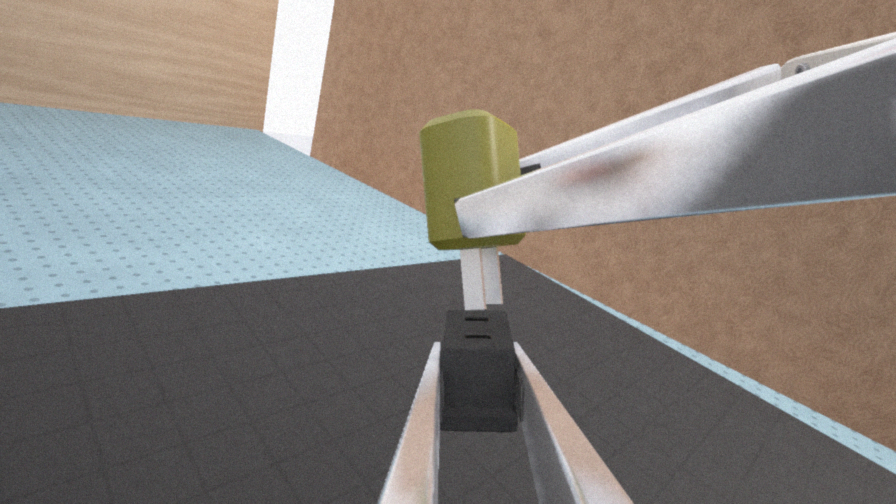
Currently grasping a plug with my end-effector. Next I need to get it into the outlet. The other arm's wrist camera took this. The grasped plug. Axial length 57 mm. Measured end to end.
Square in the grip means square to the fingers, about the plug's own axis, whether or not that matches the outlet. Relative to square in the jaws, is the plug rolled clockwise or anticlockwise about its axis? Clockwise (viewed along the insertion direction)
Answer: clockwise
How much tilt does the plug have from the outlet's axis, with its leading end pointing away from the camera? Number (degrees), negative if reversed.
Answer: -16
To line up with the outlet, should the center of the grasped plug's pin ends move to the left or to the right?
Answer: left
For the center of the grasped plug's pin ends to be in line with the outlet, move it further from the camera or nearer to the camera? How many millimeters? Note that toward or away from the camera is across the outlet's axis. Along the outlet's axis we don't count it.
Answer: 1.8 mm further
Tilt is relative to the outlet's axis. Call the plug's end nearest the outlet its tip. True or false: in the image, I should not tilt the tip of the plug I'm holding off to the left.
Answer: False
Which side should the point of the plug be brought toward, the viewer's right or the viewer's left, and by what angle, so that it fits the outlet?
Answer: The viewer's left, 6°
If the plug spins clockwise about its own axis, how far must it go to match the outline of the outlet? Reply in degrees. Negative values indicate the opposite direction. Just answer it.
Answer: -26
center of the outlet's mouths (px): [477, 327]
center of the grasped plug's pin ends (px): [484, 307]
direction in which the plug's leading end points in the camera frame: [0.09, 1.00, -0.02]
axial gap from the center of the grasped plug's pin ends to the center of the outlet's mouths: 7.4 mm
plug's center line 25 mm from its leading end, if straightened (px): [486, 227]
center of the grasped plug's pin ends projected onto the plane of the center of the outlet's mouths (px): [484, 329]
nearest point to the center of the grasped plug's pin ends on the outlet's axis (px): [477, 305]
